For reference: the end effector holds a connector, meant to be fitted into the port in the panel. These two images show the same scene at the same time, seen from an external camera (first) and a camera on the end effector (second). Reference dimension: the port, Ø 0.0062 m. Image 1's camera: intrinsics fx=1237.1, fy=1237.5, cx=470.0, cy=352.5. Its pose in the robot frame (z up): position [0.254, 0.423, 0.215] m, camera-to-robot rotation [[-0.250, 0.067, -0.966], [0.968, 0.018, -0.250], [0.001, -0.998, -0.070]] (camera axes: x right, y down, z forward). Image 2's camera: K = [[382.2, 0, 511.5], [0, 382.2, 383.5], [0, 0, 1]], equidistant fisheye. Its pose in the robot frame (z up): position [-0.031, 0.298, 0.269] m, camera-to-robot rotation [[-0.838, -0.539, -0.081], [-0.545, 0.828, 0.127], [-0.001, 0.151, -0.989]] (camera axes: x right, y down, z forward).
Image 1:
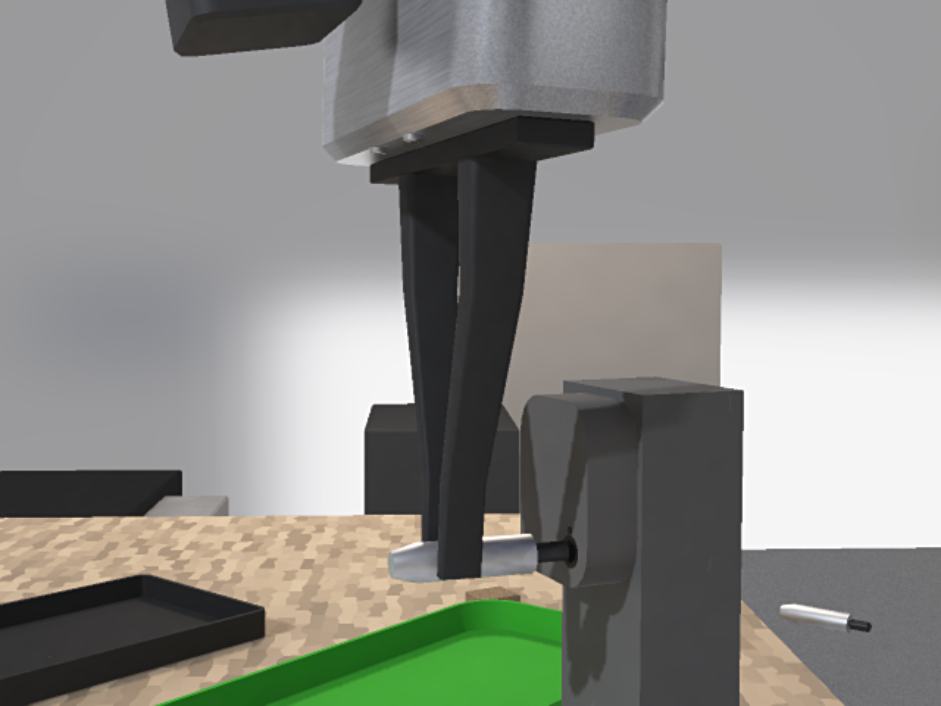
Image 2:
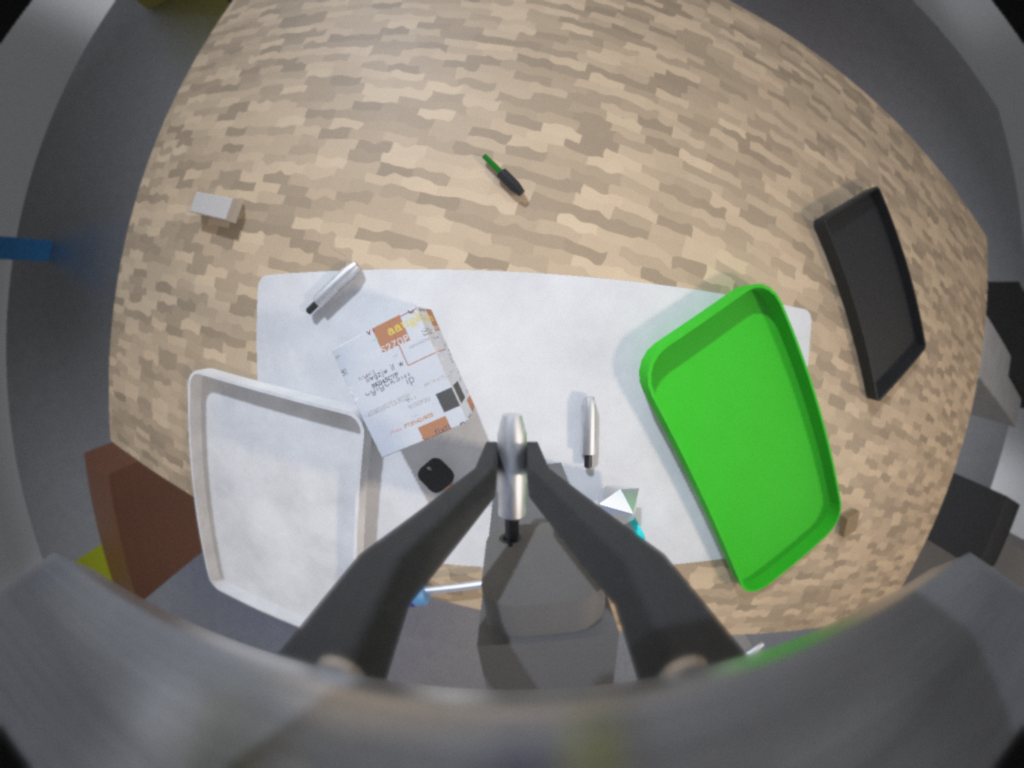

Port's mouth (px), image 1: (570, 551)
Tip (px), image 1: (568, 550)
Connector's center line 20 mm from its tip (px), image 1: (499, 556)
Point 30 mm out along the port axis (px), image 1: (468, 562)
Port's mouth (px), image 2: (510, 537)
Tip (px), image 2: (511, 537)
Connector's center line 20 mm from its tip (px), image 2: (511, 492)
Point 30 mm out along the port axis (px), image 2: (503, 468)
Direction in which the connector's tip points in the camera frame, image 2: [0.00, 0.99, 0.15]
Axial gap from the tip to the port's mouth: 0.3 mm
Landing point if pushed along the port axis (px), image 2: (511, 538)
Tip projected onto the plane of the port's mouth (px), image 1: (569, 550)

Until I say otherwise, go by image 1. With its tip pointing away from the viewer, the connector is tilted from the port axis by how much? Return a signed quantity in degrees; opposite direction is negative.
-5

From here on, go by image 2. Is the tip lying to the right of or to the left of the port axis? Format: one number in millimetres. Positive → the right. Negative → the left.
+0.5

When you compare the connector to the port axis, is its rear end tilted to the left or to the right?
Right
